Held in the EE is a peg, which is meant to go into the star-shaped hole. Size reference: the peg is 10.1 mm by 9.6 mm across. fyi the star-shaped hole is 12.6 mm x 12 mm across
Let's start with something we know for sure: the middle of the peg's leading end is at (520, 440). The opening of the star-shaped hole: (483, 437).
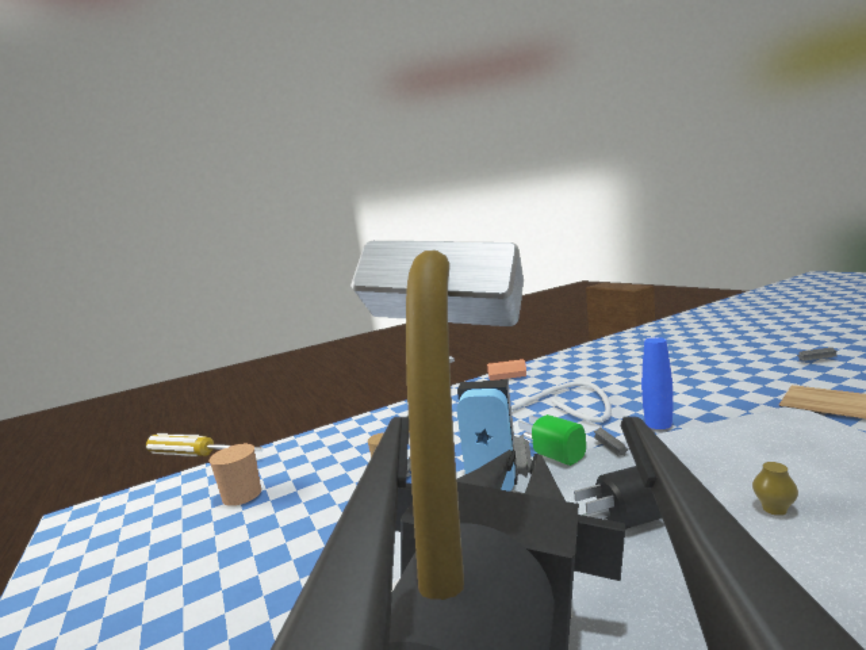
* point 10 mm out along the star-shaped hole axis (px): (481, 444)
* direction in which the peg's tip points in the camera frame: [0.11, -0.31, 0.95]
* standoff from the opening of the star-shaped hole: 0.004 m
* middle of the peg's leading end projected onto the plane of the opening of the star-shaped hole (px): (520, 437)
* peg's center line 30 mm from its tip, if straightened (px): (517, 464)
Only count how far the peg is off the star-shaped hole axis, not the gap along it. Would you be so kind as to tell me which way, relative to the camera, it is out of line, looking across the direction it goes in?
Toward the camera
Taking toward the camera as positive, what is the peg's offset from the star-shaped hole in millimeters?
6 mm
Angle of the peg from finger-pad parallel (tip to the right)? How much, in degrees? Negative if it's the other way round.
-13
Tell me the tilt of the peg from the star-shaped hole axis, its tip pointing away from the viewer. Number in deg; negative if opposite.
-3
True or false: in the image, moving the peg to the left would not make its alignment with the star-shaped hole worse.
True
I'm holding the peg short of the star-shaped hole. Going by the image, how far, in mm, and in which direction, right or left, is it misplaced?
24 mm, right
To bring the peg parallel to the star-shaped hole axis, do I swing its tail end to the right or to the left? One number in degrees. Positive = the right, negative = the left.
-7
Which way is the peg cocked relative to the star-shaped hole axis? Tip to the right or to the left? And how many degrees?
left, 7°
